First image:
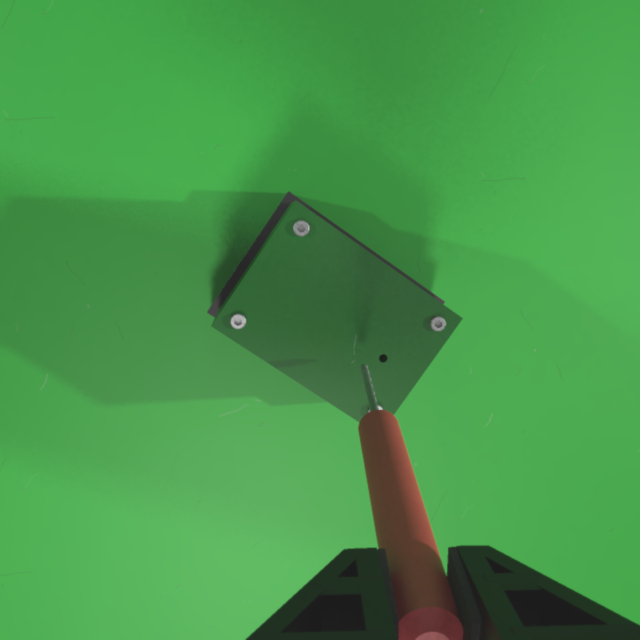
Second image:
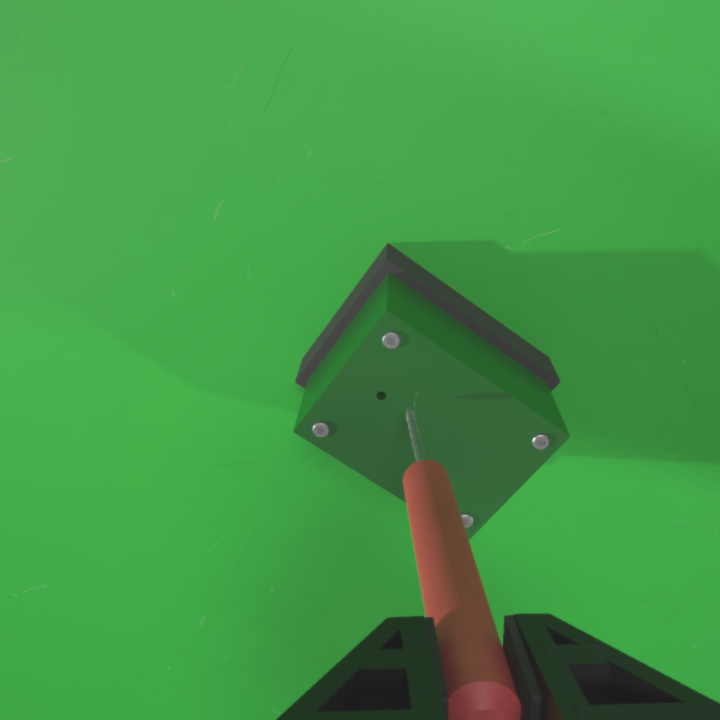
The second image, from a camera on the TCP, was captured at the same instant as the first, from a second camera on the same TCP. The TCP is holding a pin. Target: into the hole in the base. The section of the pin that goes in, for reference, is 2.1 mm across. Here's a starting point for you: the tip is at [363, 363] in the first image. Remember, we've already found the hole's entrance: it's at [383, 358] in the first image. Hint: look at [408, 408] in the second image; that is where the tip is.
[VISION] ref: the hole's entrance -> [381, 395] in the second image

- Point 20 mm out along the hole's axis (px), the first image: [397, 375]
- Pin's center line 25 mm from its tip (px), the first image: [371, 399]
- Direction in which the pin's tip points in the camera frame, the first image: [-0.02, -0.29, 0.96]
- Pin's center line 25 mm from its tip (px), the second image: [418, 448]
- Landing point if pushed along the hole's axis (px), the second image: [408, 396]
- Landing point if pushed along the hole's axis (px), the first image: [359, 358]

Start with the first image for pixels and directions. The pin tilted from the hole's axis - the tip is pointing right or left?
Right

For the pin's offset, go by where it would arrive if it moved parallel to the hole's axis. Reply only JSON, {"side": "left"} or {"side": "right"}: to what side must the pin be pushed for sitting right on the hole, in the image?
{"side": "right"}

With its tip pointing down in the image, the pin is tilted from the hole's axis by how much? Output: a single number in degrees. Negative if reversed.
-7

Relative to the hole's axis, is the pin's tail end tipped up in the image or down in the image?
Down
